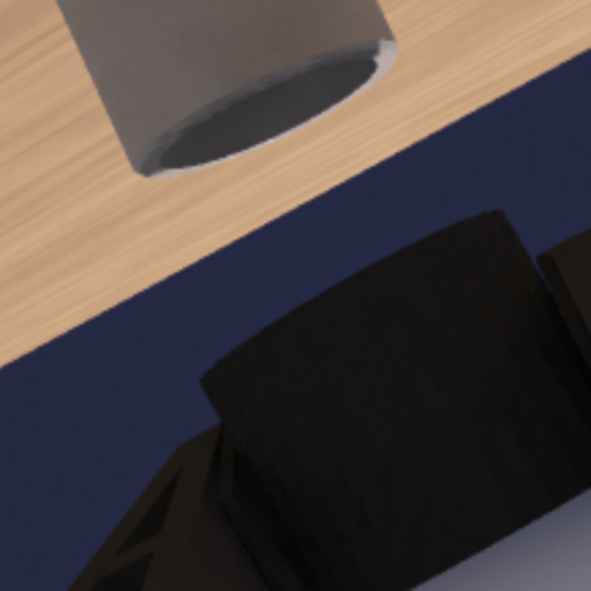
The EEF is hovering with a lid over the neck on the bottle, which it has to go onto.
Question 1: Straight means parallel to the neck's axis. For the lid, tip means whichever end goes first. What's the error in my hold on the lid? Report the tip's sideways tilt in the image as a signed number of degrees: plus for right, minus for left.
-5°

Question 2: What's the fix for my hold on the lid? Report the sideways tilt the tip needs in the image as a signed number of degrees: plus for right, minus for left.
5°
